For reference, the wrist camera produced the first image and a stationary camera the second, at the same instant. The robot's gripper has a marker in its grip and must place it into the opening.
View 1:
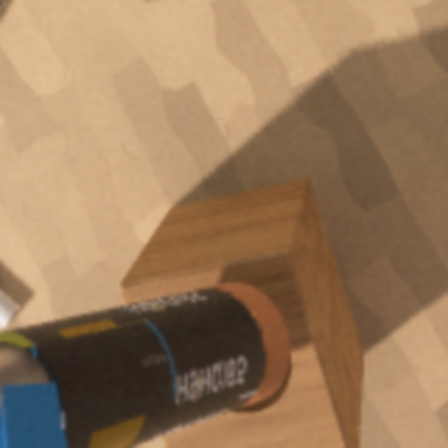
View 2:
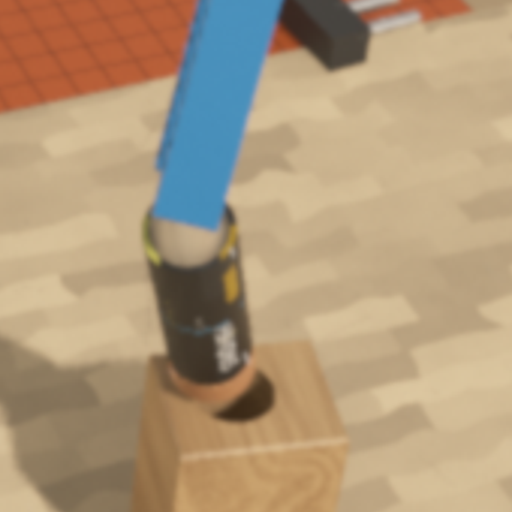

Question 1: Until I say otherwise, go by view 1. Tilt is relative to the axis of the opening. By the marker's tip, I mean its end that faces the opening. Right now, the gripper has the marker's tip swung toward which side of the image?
Right
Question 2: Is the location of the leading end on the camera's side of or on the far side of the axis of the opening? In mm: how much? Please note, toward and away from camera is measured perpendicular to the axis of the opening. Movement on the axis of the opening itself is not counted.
Camera's side, 6 mm
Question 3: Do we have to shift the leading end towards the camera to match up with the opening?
No
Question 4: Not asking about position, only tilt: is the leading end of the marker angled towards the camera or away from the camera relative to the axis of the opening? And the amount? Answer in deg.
Away, 1°
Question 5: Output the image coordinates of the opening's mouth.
(237, 356)
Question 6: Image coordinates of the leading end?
(244, 339)
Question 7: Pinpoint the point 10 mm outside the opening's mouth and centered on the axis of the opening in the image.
(229, 379)
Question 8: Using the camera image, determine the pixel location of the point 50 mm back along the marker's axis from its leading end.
(75, 388)
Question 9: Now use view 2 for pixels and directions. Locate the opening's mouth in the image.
(232, 391)
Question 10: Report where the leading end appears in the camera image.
(212, 365)
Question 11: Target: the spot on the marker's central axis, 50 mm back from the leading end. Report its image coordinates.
(195, 264)
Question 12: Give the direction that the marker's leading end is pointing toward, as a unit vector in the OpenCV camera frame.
[0.10, 0.45, 0.89]
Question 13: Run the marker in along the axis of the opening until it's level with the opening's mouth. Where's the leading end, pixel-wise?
(210, 382)
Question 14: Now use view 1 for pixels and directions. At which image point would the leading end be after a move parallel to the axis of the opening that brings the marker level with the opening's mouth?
(247, 328)
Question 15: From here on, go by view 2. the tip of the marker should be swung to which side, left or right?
left
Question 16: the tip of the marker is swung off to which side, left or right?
right
